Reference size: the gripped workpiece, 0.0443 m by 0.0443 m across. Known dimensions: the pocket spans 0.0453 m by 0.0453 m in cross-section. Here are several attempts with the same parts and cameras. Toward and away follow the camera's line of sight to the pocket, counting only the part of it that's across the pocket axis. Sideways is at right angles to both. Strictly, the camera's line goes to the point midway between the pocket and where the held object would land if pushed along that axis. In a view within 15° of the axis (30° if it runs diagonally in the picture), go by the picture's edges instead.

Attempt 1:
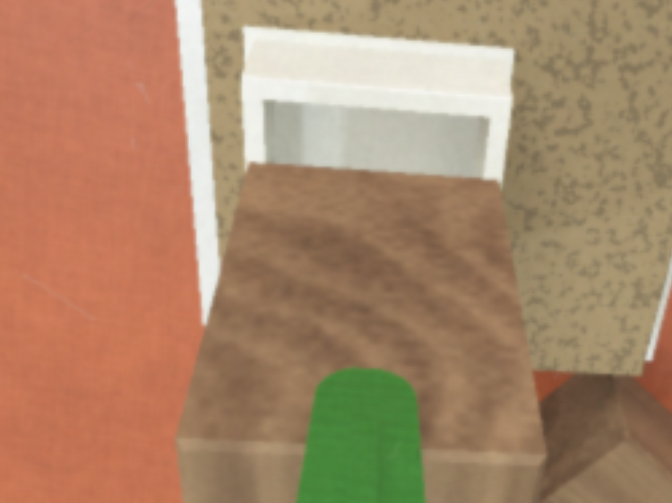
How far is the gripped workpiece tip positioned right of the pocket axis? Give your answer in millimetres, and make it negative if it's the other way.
0

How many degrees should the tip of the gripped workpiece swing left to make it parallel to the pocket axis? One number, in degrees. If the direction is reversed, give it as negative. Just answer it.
0
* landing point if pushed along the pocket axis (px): (373, 214)

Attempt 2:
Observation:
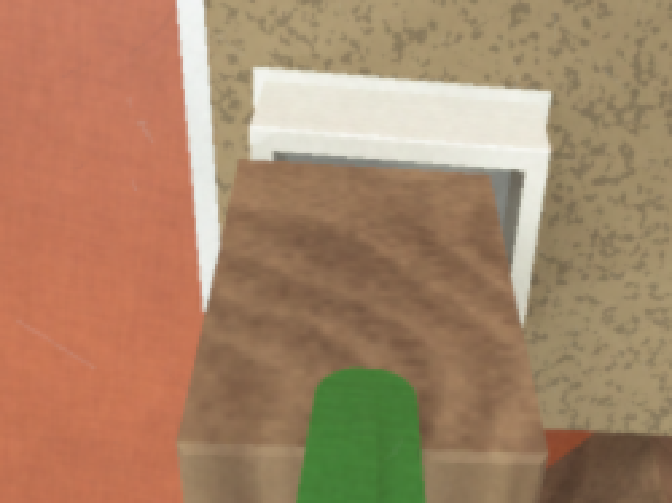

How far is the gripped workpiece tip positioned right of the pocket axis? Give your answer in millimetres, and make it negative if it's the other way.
-6

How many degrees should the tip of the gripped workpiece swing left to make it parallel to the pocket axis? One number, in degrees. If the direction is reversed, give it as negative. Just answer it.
-2
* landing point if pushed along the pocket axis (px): (362, 272)

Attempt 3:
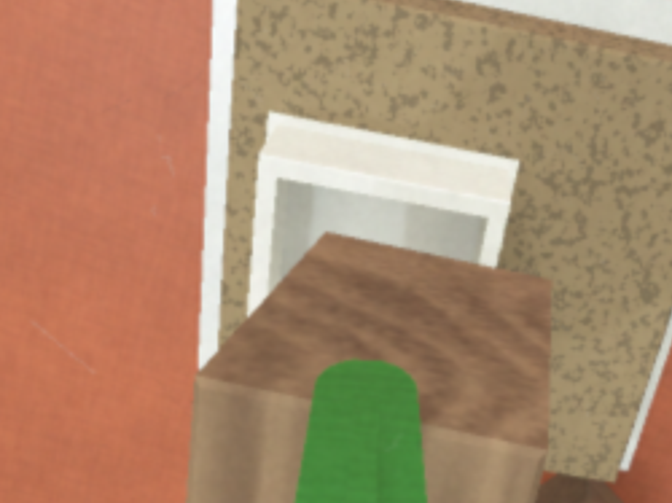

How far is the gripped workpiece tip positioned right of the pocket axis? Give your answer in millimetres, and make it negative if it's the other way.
+13

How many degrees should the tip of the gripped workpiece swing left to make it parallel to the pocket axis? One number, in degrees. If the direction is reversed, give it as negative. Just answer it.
+5
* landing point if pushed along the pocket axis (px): (425, 305)

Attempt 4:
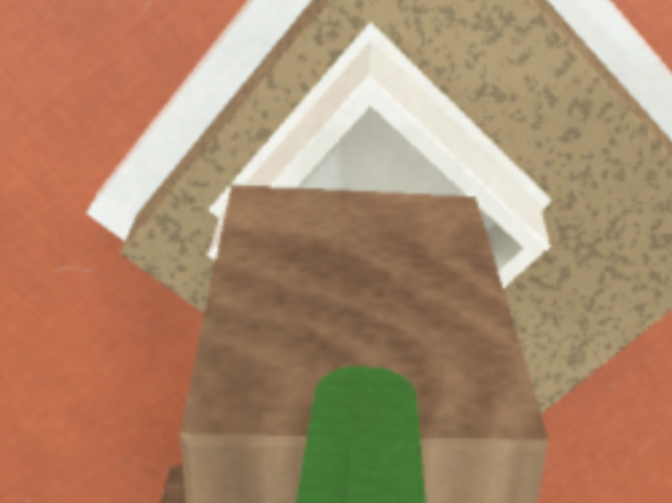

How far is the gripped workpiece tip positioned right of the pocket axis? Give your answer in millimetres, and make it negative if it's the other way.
-5

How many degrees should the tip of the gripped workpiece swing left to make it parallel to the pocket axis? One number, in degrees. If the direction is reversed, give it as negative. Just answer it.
-3
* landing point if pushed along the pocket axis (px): (356, 231)

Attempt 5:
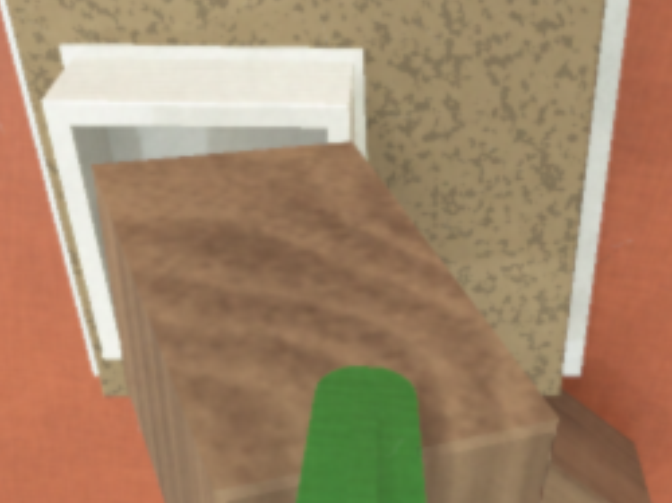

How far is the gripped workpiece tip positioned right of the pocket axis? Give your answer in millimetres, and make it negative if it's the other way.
+4

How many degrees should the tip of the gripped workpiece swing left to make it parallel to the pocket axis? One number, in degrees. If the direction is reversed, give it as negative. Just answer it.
-22
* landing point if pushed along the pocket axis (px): (239, 237)

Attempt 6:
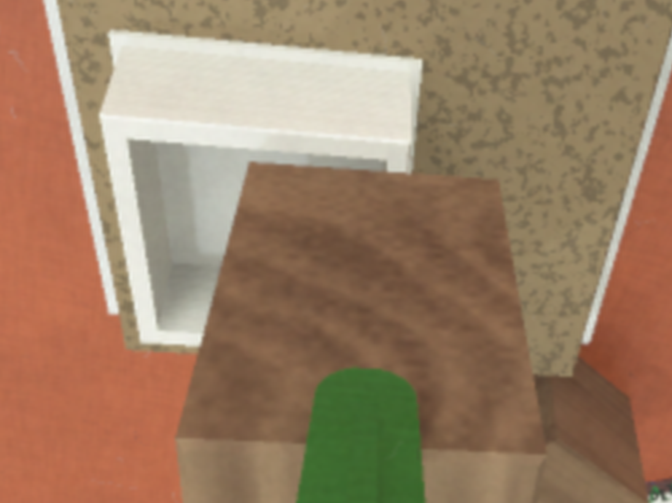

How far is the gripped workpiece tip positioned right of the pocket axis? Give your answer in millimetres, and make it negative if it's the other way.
+21

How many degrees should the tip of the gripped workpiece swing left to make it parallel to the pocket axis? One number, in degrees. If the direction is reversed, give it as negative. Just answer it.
+1
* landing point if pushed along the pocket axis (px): (371, 260)

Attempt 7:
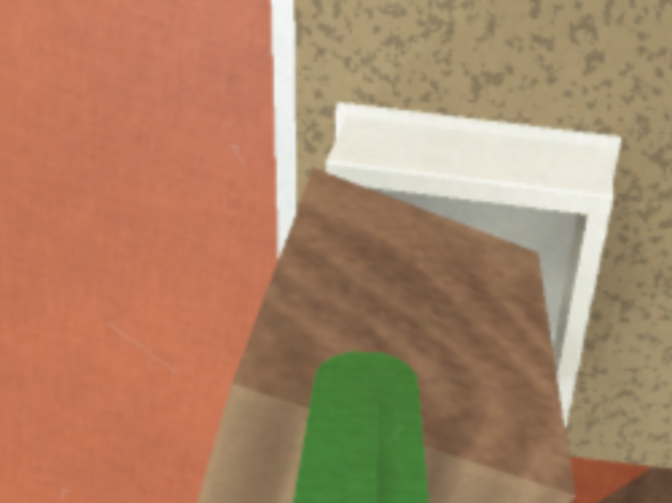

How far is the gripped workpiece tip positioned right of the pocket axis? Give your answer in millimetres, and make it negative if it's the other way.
-13

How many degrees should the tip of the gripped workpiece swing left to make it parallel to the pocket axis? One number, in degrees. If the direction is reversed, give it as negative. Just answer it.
-3
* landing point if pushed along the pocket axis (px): (393, 298)
